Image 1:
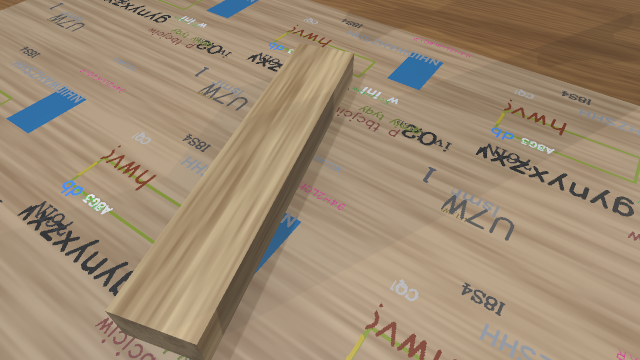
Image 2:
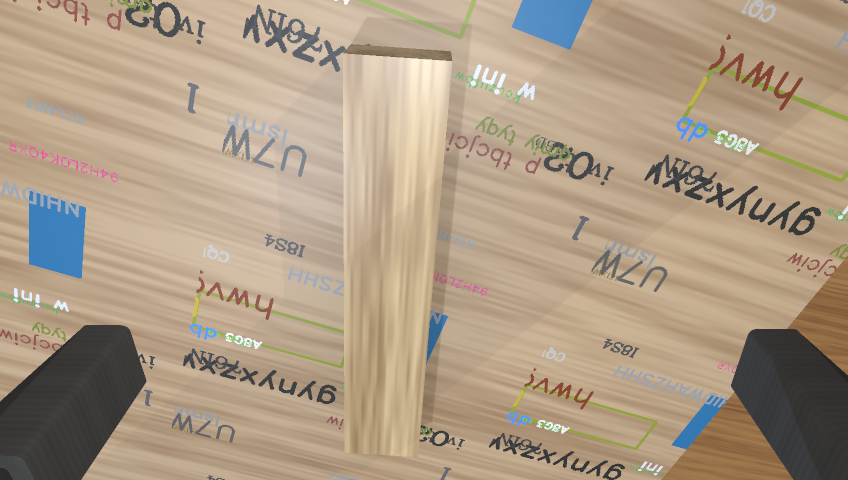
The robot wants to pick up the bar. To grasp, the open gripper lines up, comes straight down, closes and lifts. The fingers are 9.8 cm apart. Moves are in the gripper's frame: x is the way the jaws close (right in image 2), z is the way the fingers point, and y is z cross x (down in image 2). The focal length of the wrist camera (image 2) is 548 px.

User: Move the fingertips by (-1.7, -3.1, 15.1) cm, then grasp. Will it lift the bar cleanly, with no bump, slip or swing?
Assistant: No

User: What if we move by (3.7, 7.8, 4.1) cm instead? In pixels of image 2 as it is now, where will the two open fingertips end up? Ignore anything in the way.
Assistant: (396, 469) and (729, 473)

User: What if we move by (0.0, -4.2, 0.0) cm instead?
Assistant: (58, 100) and (825, 97)
